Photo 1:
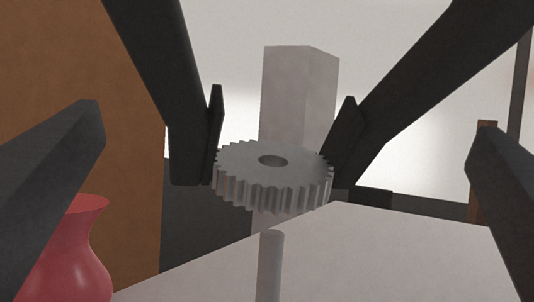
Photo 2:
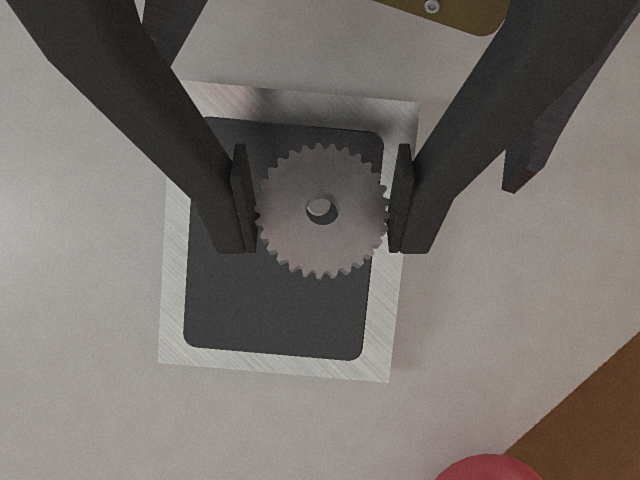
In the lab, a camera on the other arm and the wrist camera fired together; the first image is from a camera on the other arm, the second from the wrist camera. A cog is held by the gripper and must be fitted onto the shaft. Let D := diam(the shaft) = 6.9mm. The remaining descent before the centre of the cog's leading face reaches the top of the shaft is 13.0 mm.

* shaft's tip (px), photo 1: (272, 231)
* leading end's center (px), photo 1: (270, 184)
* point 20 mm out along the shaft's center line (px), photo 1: (277, 160)
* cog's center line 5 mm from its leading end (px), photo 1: (272, 168)
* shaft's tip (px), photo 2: (318, 203)
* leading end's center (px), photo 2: (321, 214)
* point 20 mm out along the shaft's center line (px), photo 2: (317, 207)
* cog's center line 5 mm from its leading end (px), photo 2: (322, 210)
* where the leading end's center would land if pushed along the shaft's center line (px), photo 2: (321, 211)
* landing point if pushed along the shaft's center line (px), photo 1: (266, 229)
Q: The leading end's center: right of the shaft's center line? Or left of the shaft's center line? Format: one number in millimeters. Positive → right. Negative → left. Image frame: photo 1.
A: -1.6
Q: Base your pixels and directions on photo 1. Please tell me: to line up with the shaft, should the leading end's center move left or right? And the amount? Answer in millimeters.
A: 1.6 mm right
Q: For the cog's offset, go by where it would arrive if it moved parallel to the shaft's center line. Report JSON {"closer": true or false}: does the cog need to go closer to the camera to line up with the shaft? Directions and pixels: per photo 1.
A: {"closer": true}
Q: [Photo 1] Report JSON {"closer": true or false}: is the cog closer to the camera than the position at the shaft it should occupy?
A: {"closer": false}
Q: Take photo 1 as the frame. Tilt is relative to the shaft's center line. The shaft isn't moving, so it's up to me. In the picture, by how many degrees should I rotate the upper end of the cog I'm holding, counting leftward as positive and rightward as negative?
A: 3°
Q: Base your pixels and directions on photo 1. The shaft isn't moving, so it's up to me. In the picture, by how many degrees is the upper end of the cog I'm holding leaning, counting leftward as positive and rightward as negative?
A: -3°
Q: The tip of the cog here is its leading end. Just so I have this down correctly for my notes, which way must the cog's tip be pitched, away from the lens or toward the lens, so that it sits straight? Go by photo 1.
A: Toward
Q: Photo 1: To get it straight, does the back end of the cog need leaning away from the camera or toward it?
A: Away from the camera
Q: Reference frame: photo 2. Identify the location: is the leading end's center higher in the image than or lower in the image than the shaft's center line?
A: lower
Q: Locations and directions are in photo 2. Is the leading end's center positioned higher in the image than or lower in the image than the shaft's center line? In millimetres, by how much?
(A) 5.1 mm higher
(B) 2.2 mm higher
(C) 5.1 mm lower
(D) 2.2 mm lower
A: D
